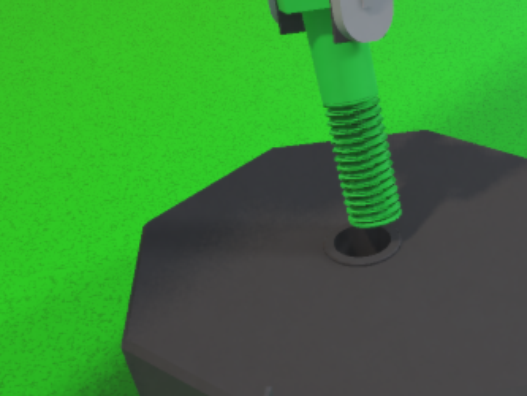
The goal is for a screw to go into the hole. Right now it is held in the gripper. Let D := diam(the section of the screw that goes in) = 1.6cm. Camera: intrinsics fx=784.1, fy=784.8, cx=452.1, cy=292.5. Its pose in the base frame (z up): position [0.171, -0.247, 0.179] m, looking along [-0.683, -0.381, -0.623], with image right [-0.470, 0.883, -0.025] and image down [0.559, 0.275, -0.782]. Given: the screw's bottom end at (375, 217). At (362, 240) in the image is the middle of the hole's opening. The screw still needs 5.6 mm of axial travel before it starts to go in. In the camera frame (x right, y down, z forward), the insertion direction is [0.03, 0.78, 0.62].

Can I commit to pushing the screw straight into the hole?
Not yet. Tilt the screw's top 6 deg right and 13 deg to the near side, pivoting on its tip. Move the screw 4.6 mm left and 2.6 mm to the near side. Then guide it straight in.

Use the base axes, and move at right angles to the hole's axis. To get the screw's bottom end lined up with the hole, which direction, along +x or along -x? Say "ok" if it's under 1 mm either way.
+x

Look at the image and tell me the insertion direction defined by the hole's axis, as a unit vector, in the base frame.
[0.00, 0.00, -1.00]

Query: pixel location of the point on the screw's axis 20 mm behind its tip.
(361, 151)

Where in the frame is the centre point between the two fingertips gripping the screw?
(331, 35)

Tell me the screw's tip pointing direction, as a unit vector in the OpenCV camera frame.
[0.15, 0.88, 0.44]

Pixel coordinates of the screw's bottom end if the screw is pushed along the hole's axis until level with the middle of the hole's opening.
(377, 233)
